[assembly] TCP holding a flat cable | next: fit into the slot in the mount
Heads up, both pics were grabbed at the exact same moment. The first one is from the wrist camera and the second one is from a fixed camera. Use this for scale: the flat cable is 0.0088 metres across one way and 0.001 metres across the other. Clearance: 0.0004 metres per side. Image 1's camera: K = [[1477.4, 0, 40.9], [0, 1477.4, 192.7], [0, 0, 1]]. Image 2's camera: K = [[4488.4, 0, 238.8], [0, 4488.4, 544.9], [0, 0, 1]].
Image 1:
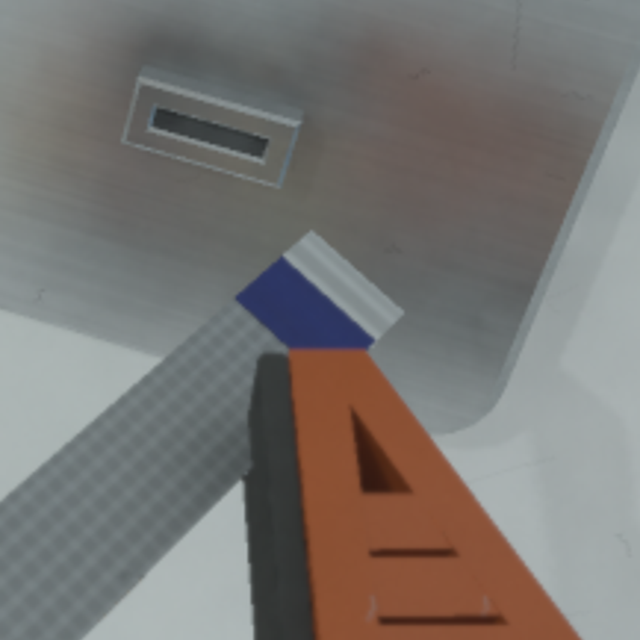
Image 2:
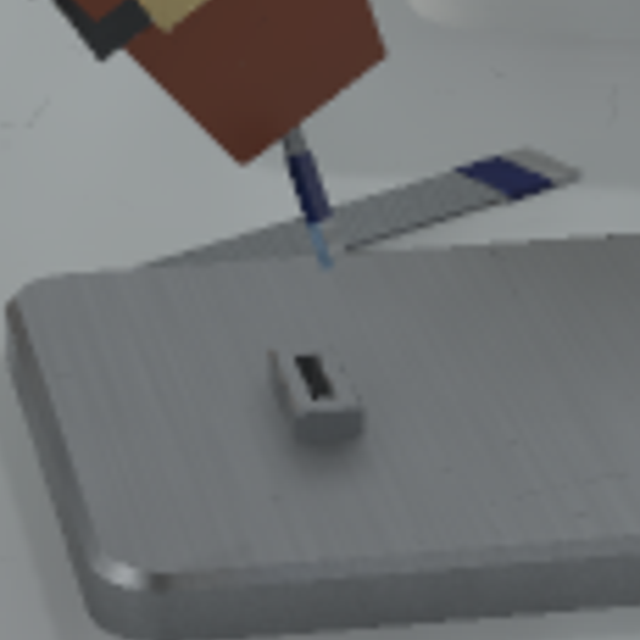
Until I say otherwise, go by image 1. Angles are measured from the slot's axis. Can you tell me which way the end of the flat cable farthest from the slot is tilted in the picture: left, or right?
Left
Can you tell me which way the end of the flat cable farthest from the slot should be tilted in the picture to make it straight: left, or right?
Right
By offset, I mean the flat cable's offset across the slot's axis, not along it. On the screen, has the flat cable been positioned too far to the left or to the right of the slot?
It has been positioned too far to the right.
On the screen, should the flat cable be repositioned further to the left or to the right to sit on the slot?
It should be repositioned further to the left.
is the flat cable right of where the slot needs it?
yes
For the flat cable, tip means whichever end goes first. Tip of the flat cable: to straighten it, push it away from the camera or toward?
Away
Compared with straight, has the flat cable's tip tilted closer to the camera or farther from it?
Closer to the camera.
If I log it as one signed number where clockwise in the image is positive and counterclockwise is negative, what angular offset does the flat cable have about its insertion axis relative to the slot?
16.3°
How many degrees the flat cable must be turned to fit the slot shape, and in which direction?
16.3° counterclockwise
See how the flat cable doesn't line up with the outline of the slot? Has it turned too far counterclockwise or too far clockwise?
clockwise
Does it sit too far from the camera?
Yes.
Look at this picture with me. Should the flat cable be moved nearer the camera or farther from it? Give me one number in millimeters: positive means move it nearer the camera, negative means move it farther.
+2.3 mm
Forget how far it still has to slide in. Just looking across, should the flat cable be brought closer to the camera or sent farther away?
closer
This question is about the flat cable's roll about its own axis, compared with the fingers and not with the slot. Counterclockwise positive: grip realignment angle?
+26.5°
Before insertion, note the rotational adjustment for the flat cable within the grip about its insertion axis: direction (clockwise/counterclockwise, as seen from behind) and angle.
Counterclockwise, 26.5°
